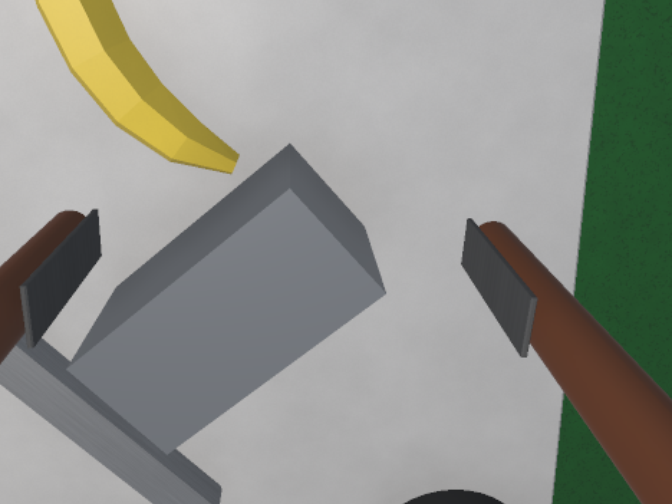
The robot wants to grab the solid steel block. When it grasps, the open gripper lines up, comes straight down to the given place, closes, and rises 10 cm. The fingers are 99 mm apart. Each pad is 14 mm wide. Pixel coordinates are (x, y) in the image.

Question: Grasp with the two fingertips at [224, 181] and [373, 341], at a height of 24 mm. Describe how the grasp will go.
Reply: It swings in the fingers, since they grip too far from its center of mass.
